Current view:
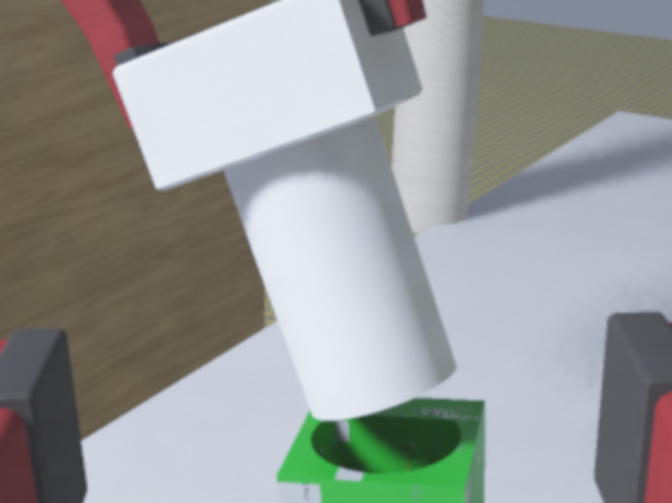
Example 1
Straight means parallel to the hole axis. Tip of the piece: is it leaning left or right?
Right.
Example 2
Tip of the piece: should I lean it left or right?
Left.
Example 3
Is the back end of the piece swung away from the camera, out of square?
Yes
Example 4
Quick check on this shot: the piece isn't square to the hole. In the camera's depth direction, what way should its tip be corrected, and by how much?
Away from the camera, 12°
